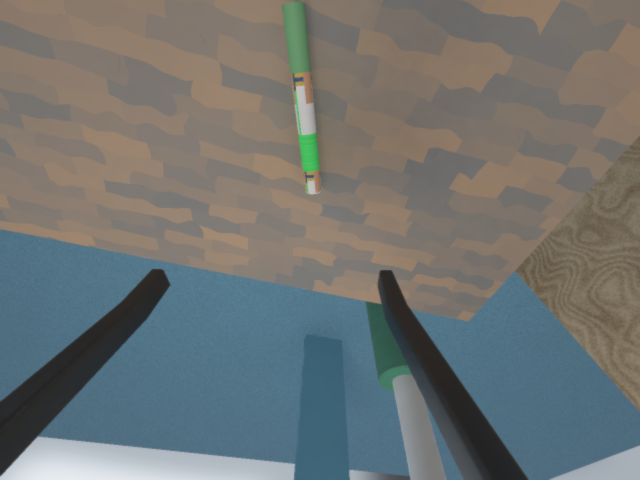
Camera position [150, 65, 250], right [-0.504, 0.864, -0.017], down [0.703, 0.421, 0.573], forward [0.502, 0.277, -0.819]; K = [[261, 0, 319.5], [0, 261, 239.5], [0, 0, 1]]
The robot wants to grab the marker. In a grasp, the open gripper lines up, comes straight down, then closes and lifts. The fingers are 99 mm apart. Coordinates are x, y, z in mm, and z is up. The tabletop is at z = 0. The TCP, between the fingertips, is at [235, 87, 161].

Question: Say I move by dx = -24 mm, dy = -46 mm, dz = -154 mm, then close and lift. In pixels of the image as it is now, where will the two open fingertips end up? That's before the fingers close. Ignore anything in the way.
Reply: [206, 115] and [322, 114]

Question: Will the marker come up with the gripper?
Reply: Yes.

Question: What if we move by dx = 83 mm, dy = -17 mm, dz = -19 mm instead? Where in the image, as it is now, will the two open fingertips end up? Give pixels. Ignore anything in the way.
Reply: [128, 326] and [275, 327]

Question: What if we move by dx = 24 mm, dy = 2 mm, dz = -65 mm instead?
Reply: [208, 237] and [345, 238]

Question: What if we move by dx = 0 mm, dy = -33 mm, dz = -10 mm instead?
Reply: [105, 236] and [317, 236]

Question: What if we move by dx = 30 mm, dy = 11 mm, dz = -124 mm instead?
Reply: [239, 210] and [345, 210]

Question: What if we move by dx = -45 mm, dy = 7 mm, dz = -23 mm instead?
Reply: [228, 188] and [443, 187]

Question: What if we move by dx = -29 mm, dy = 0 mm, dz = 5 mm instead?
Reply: [175, 241] and [426, 241]

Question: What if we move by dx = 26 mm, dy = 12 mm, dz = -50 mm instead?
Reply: [212, 258] and [356, 258]
